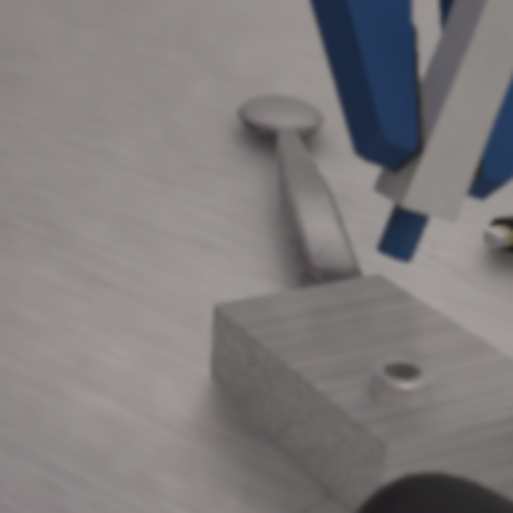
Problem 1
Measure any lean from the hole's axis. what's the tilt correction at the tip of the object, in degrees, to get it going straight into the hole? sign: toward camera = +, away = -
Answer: -13°
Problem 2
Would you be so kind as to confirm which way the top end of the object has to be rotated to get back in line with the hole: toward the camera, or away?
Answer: Toward
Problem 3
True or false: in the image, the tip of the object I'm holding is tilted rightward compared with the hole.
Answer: False
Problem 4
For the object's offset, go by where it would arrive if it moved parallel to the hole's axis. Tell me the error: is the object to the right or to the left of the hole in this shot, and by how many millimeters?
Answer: To the left, 4.0 millimeters
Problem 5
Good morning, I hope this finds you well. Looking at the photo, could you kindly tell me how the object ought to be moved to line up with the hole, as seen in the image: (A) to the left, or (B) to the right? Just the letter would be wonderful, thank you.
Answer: B
